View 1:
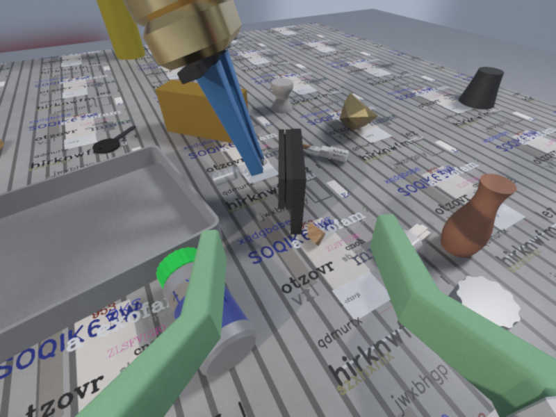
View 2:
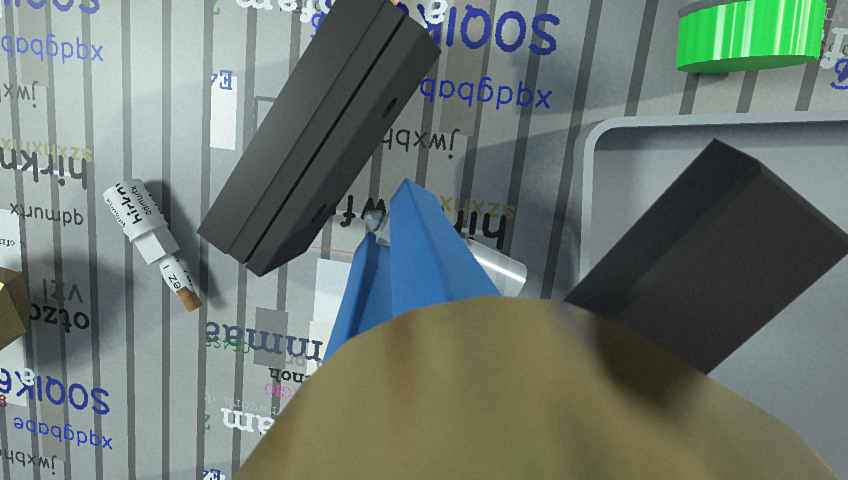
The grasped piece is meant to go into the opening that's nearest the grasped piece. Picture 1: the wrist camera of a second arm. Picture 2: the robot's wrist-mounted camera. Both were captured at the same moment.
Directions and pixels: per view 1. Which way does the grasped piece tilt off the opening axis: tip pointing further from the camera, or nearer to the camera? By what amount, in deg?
Nearer, 4 degrees
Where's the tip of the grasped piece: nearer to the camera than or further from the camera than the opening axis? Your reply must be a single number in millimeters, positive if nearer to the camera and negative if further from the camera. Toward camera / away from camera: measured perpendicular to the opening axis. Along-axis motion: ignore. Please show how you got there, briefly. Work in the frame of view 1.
View 1: tip at (266, 161), opening at (278, 154)
View 2: tip at (365, 215), opening at (318, 213)
Let g be the gap along the axis, d the offset away from view 1's camera, and s the offset downward in view 1
s ≈ 5.7 mm
In view 1 it looks 9.5 mm out along the axis: 1.0 g = 9.5
In view 2 it looks -6.7 mm across the axis (down is positive): 0.59 d - 0.8 s = -6.7
Solving: g = 9.5 mm, d = -3.6 mm
=> 3.6
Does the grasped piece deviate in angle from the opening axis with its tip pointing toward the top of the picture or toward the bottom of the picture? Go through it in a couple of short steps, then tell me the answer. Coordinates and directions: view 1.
Tip at (266, 161)
30 mm back along its center line: (232, 173)
If it were straight, that would be at (229, 160)
The difference has a component of 12.3 px toward the bottom of the picture
At about 1.23 px/mm, that's 12.3 / 1.23 = 10.0 mm
Its back end leans asin(10.0 / 30) = 19° that way, so its tip points toward the top of the picture
=> Up
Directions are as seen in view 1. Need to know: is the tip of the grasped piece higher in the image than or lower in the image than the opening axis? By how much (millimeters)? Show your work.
Tip at (266, 161), opening at (278, 154)
Gap along the axis ≈ 9.5 mm
Pushed straight in, it lands at (278, 161)
Its miss has a component of 7.1 px toward the bottom of the picture
Scale that way ≈ 1.24 px/mm
Offset = 7.1 / 1.24 = 5.7 mm
=> Lower, 5.7 mm
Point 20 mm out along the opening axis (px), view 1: (254, 153)
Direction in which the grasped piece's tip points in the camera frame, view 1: [0.94, -0.31, -0.12]
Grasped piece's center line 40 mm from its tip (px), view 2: (497, 276)
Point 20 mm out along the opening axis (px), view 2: (381, 261)
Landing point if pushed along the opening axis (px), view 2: (335, 192)
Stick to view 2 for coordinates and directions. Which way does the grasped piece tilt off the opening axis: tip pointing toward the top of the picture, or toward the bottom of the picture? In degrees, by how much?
Down, 13 degrees
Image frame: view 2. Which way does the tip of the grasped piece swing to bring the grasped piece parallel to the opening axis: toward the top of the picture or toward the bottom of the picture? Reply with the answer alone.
Up
